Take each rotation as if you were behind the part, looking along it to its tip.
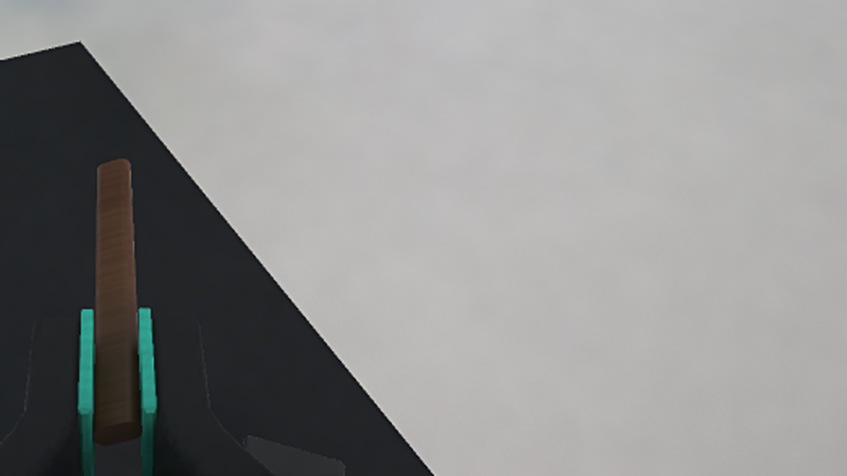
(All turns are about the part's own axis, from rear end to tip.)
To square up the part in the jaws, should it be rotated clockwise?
Yes
